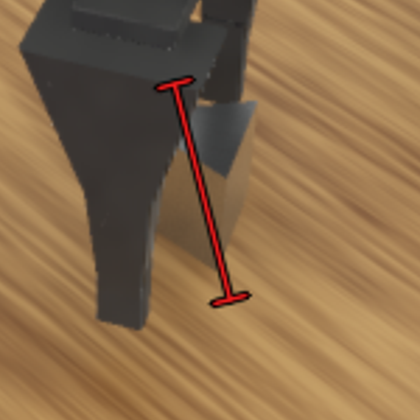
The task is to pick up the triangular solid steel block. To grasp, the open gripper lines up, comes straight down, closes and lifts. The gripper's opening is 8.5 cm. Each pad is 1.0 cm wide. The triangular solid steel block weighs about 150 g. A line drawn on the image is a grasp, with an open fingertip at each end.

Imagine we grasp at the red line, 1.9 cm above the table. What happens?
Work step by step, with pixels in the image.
Open fingertips: (174, 84) and (230, 299)
Way in: clear.
The fingers overlap it by 1.6 cm from their tips.
Width at the pads: 2.9 cm
Once gripped, the pads press on it head-on.
Weight: about 150 g
Center of mass: (198, 178), 0.5 cm horizontally from the middle of where it's gripped
The pads can hold that.
Answer: It's held firmly, and lifts cleanly.
